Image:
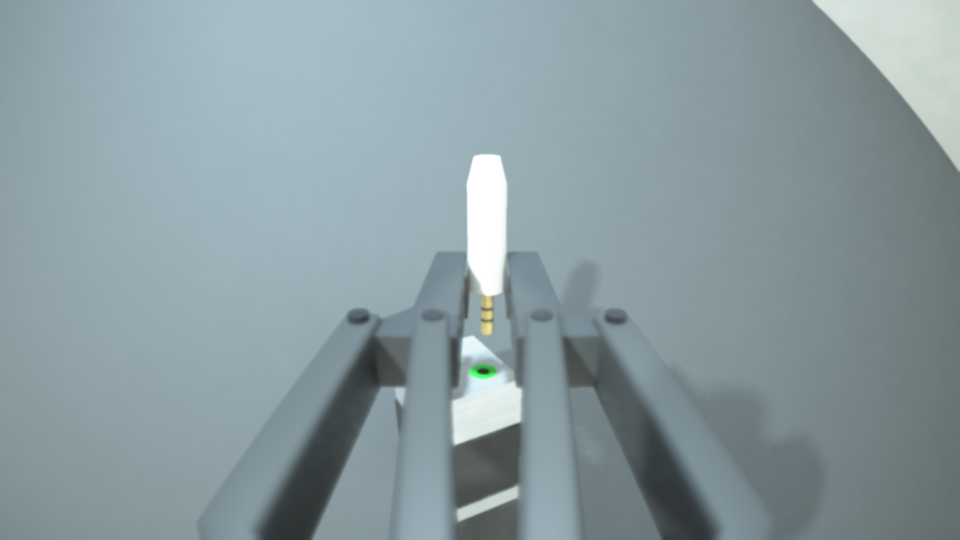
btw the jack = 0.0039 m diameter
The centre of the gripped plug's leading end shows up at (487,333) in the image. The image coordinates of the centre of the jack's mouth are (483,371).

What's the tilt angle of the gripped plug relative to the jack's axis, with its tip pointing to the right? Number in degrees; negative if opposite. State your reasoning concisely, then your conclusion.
Tip at (487,333)
50 mm back along its center line: (487,157)
If it were straight, that would be at (487,157)
The difference has a component of 0.1 px to the left
At about 3.93 px/mm, that's 0.1 / 3.93 = 0.0 mm
Its back end leans asin(0.0 / 50) = 0° that way
=> 0
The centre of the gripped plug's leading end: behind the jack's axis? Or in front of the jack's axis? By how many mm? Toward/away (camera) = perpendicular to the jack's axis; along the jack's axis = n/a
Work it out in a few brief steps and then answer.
Tip at (487,333), jack at (483,371)
Gap along the axis ≈ 11.9 mm
Pushed straight in, it lands at (487,368)
Its miss has a component of 3.3 px away from the viewer
Scale that way ≈ 1.8 px/mm
Offset = 3.3 / 1.8 = 1.8 mm
=> 1.8 mm behind
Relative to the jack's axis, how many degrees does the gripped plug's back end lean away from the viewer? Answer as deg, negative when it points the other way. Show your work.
If it were straight, the gripped plug would be seen about 62° from end-on
It's seen about 63° from end-on
Its back end leans 63 - 62 = 1° away from the viewer, so its tip points toward the viewer
=> +1
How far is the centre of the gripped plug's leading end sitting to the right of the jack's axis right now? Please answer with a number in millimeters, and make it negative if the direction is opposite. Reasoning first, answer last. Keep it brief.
Tip at (487,333), jack at (483,371)
Gap along the axis ≈ 11.9 mm
Pushed straight in, it lands at (487,368)
Its miss has a component of 3.8 px to the right
Scale that way ≈ 3.39 px/mm
Offset = 3.8 / 3.39 = 1.1 mm
=> +1.1
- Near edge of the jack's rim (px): (483,375)
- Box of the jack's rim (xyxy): [476, 368, 489, 375]
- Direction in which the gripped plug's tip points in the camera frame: [0.00, 0.94, 0.35]
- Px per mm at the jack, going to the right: 3.4
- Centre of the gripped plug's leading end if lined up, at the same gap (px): (483,336)
